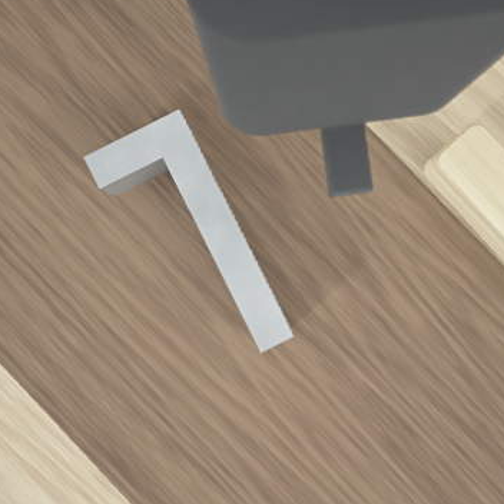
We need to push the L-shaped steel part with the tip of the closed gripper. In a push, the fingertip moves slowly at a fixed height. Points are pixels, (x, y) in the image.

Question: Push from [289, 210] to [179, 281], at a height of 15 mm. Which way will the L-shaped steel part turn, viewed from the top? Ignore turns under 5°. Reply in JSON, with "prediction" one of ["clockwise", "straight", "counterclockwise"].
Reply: {"prediction": "clockwise"}
